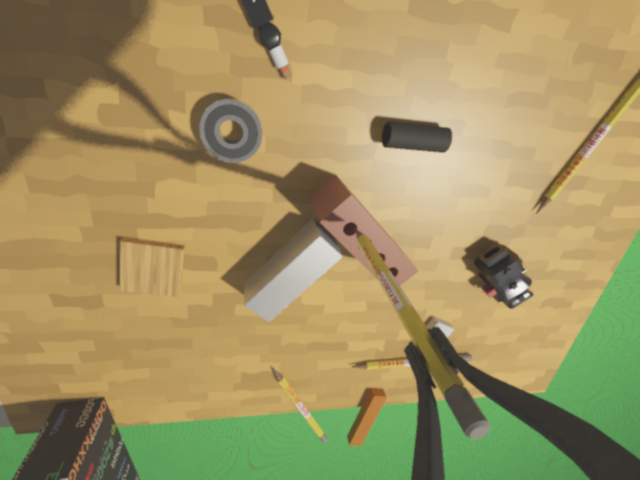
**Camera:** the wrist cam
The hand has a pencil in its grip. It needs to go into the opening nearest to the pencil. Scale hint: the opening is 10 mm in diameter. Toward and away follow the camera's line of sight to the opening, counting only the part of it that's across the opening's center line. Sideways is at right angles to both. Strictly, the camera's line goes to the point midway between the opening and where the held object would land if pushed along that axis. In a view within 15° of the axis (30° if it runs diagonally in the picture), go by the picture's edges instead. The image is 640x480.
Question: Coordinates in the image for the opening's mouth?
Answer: [350, 229]
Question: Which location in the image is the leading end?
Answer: [355, 228]
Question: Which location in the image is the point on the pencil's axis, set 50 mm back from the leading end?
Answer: [381, 270]
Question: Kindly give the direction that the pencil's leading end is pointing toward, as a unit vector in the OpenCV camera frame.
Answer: [-0.16, -0.46, 0.87]
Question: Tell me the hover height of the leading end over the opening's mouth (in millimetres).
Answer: 9 mm
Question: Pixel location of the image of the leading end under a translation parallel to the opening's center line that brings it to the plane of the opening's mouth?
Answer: [352, 223]
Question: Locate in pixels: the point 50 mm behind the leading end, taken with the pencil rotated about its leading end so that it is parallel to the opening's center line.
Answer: [381, 270]
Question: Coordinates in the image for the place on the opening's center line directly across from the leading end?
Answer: [353, 234]
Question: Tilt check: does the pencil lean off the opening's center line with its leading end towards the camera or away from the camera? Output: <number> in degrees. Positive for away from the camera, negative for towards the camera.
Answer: 0
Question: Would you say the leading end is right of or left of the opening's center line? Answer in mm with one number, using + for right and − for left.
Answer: 3
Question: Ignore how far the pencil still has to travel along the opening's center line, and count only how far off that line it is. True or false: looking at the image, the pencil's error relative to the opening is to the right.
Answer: True
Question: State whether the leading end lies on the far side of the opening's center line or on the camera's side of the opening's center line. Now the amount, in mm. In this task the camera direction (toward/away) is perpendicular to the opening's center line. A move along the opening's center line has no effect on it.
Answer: camera's side, 3 mm
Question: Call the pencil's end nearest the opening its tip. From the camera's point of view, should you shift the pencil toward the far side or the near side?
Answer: The far side
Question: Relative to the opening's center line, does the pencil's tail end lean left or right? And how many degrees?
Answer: 0°
